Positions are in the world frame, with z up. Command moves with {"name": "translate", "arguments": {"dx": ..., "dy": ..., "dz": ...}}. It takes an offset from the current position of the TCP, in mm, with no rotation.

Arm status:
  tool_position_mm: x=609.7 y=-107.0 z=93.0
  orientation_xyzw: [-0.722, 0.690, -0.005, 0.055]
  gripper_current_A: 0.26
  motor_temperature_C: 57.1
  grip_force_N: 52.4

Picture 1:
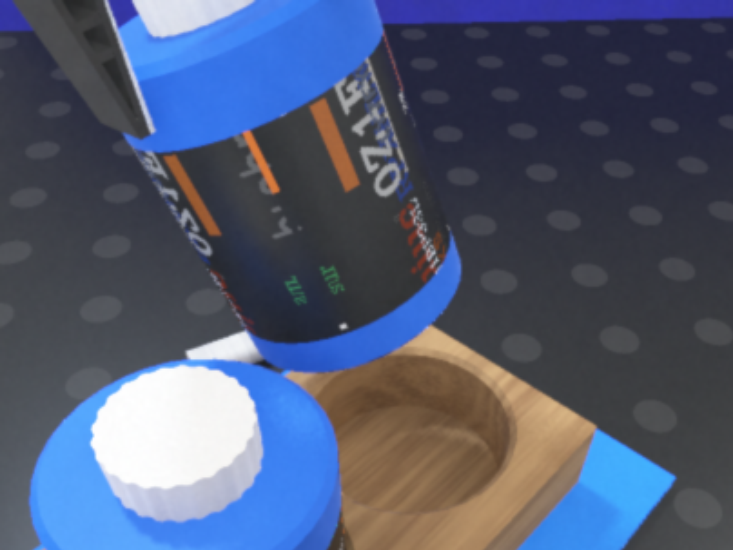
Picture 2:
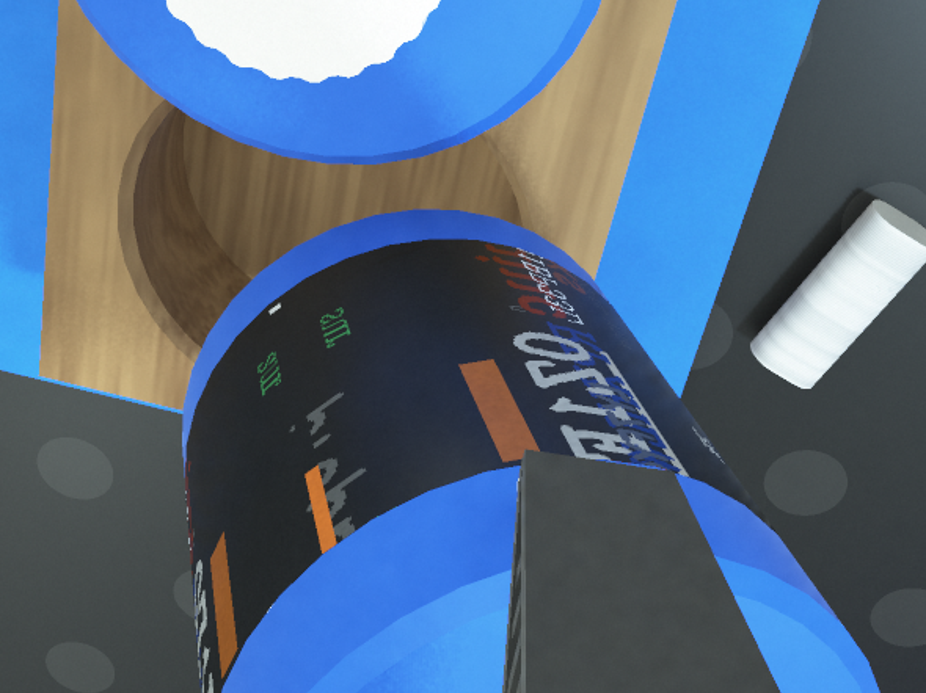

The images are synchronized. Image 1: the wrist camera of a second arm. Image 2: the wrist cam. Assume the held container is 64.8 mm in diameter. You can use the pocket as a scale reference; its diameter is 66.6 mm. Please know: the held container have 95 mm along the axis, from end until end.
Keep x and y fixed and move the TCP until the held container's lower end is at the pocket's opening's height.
{"name": "translate", "arguments": {"dx": 0.0, "dy": 0.0, "dz": -38.2}}
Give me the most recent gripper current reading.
0.26 A
